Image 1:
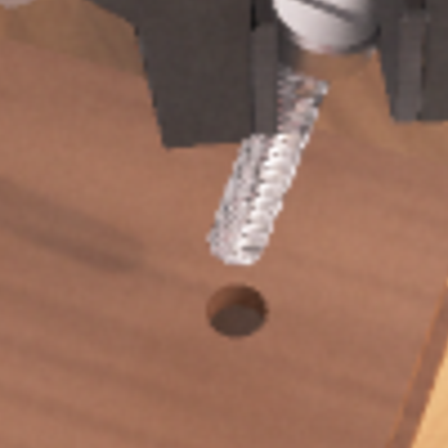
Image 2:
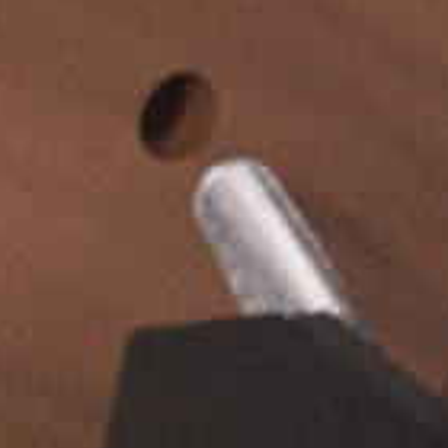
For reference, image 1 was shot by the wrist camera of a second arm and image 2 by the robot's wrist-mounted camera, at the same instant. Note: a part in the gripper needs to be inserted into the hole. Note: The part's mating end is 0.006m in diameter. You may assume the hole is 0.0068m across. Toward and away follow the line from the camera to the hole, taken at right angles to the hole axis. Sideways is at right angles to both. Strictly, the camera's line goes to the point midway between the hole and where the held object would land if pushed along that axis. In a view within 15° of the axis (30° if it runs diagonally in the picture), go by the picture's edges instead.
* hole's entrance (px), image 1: (236, 310)
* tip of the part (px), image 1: (234, 245)
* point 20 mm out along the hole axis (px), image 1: (235, 209)
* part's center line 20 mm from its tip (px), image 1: (282, 122)
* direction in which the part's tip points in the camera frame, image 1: [-0.21, 0.68, 0.70]
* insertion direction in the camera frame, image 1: [0.04, 0.62, 0.79]
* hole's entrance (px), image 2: (179, 117)
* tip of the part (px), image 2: (234, 197)
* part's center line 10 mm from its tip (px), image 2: (276, 270)
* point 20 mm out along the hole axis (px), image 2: (334, 220)
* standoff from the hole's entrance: 8.9 mm
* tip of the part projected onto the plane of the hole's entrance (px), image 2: (171, 152)
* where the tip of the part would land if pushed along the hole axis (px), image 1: (235, 289)

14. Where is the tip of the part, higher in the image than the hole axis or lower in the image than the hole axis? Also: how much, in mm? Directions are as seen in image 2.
2.4 mm lower

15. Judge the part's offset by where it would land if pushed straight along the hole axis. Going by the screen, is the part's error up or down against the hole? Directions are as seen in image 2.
The error is down on the screen.

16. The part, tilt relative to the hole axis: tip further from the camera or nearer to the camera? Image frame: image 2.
further

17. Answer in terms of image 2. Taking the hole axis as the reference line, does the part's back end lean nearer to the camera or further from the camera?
nearer

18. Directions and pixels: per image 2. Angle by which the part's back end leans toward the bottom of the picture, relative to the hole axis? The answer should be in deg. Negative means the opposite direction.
12
